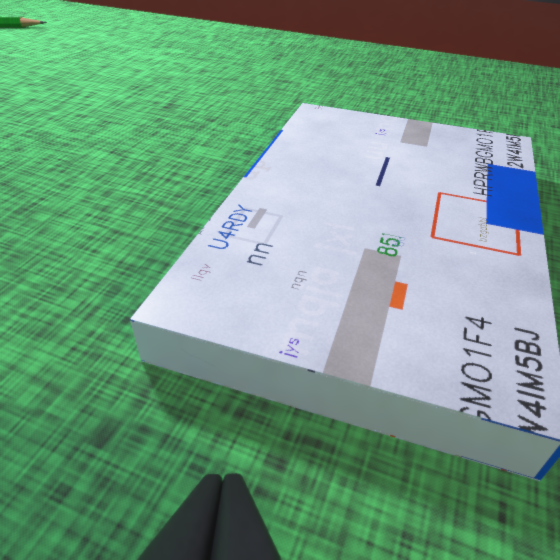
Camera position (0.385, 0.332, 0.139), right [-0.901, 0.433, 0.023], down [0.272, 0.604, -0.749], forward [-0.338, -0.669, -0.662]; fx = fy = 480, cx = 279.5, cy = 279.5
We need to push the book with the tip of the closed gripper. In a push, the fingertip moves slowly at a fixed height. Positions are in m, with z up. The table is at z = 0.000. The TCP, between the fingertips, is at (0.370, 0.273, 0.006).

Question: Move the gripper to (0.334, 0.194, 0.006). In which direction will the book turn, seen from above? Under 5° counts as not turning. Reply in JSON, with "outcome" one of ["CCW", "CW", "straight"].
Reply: {"outcome": "CW"}

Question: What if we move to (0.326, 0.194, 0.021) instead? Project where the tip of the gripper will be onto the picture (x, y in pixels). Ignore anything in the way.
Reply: (255, 251)
